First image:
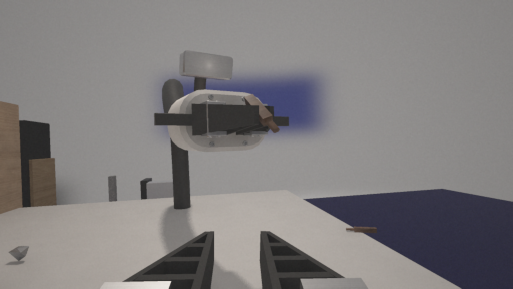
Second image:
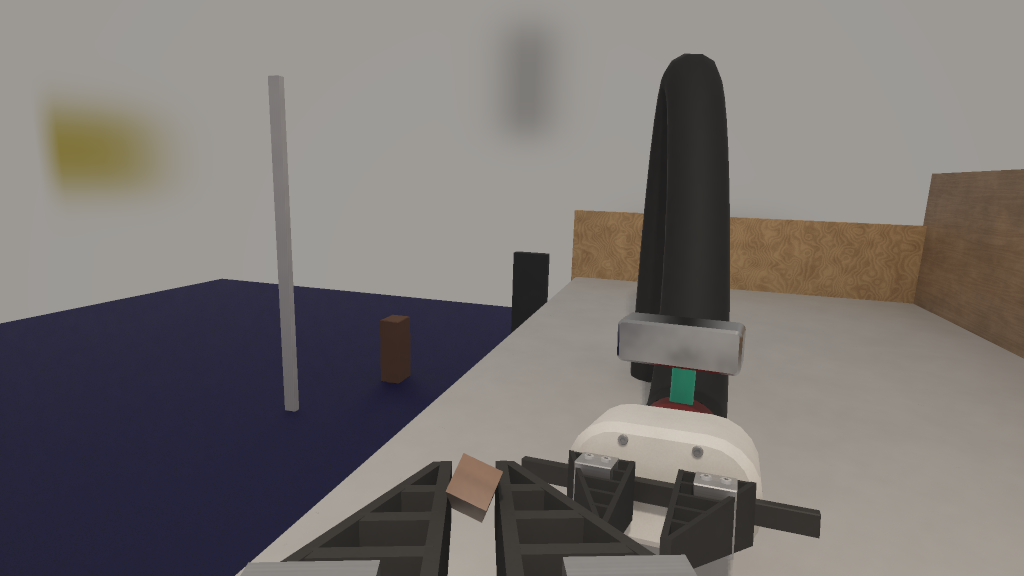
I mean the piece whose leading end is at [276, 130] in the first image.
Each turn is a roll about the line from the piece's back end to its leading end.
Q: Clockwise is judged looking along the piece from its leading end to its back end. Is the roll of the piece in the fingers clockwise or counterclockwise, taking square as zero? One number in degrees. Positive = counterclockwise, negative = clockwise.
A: 25
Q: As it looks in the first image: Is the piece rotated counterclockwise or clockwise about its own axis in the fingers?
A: Counterclockwise
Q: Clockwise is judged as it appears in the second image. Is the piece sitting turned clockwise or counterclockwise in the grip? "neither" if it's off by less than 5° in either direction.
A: Clockwise
